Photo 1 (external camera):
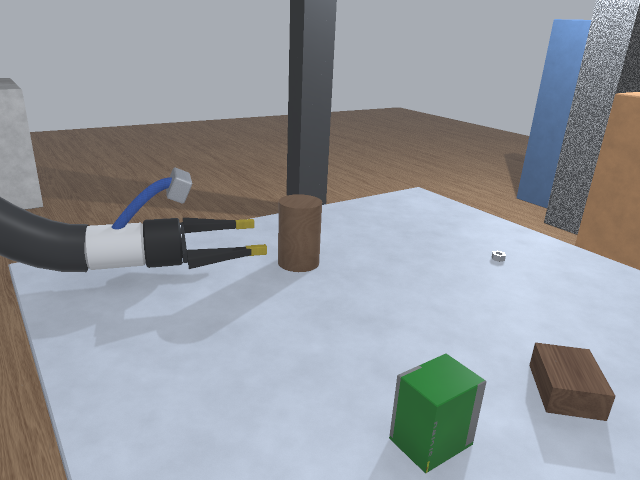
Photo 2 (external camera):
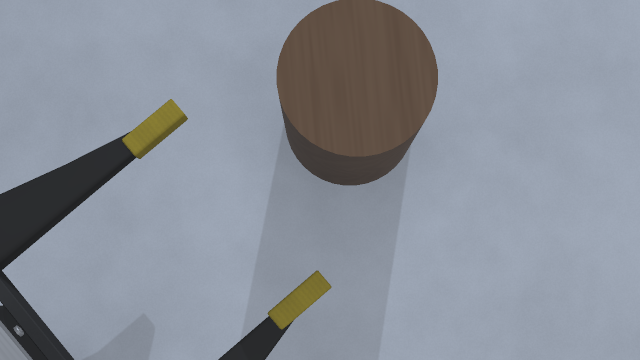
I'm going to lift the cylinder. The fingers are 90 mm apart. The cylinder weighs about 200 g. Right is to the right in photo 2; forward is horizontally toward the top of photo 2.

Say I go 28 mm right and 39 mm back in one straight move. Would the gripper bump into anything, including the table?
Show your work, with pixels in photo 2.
Path of the gripper's tip: [251, 192] to [315, 281]
Height above the table: 52 mm to 52 mm
Nothing is in the way.
Answer: No.
